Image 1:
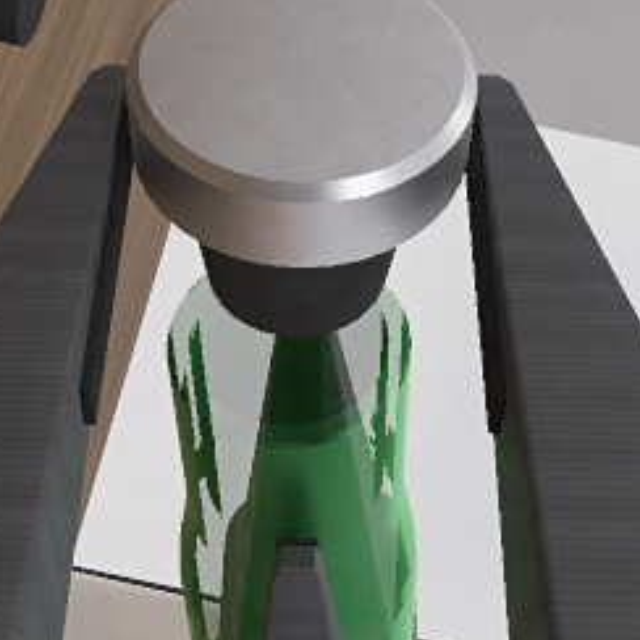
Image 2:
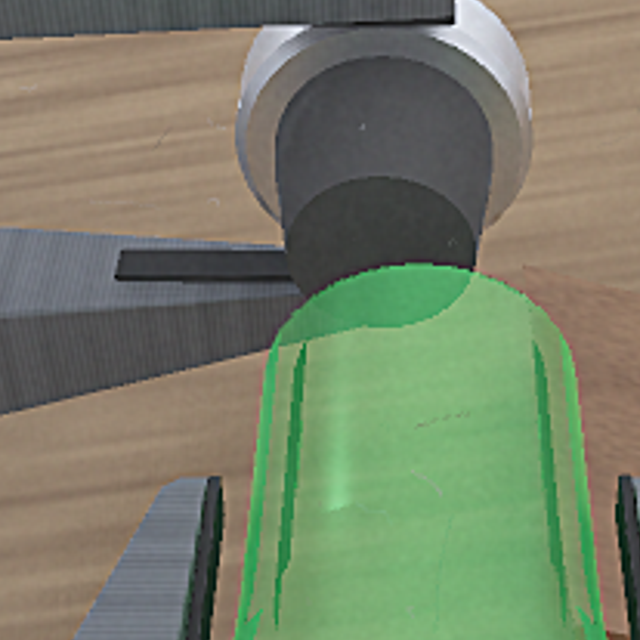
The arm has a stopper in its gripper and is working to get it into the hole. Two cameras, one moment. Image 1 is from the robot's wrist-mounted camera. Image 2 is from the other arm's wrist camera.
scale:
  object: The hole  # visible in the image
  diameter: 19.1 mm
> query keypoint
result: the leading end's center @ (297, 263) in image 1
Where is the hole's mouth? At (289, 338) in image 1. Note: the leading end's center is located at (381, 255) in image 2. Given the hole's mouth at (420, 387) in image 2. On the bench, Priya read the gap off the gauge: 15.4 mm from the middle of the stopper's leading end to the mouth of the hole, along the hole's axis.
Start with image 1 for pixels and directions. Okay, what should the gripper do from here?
Swing the stopper's rear end 2.3 deg left, pivoting on its leading end. Move the stopper 1 mm left and 3 mm away from the camera. Then push it straight in.
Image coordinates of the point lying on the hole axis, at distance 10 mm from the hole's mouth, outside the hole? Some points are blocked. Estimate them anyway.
(286, 272)
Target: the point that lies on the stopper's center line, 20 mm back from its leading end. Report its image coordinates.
(301, 97)
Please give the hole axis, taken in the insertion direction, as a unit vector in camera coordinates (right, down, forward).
[0.01, 0.73, 0.69]
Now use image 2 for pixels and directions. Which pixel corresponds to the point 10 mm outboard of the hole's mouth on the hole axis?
(420, 306)
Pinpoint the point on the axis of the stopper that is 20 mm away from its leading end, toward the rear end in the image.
(385, 118)
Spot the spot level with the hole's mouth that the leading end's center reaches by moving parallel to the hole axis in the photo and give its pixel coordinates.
(377, 375)
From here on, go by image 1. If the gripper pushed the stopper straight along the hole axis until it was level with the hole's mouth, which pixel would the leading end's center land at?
(300, 366)
